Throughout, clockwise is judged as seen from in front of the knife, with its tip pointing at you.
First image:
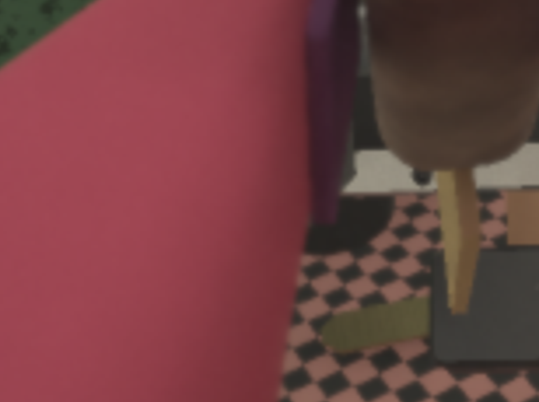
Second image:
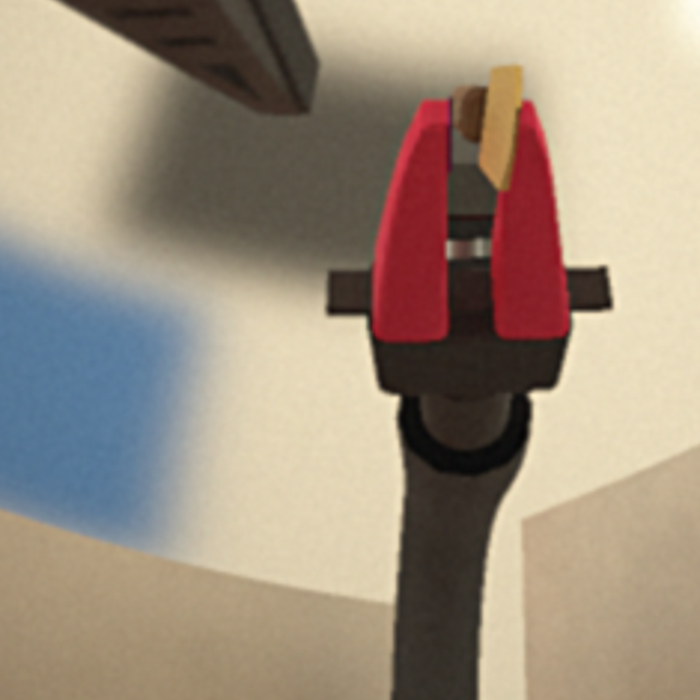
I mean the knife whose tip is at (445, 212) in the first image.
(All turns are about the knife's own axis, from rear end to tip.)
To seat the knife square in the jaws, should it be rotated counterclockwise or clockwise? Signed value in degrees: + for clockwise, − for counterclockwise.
-6.9
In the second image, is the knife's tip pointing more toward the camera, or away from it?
toward
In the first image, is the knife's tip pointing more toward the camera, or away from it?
away
